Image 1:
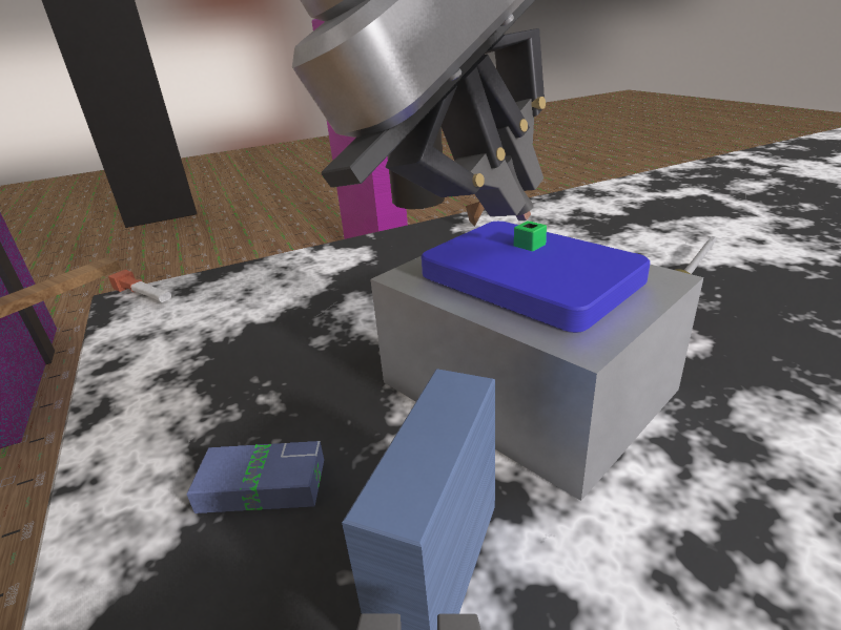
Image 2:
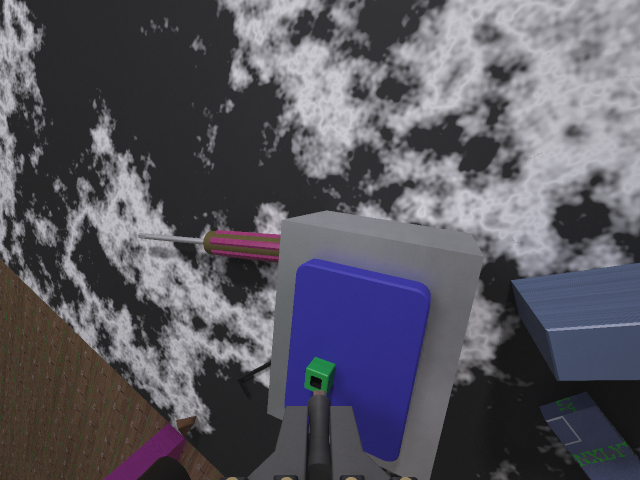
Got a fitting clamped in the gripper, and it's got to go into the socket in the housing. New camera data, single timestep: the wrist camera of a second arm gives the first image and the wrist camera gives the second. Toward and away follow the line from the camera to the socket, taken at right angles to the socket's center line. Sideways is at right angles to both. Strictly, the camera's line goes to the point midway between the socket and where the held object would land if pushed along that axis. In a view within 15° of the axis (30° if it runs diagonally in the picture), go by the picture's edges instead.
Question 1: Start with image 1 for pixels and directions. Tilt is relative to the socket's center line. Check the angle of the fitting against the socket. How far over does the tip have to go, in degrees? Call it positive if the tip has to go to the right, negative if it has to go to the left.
-23°
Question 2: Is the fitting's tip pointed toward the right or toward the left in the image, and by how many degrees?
Toward the right, 23°
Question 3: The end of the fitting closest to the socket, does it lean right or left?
It leans right.
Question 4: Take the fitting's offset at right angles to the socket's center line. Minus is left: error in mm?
-2.5 mm
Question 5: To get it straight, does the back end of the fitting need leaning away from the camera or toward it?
Away from the camera
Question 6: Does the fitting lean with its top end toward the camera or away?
toward
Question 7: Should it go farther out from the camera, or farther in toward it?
Farther out from the camera, 2.7 mm.
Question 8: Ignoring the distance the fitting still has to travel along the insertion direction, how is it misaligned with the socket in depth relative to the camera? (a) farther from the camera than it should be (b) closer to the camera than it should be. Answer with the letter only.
b
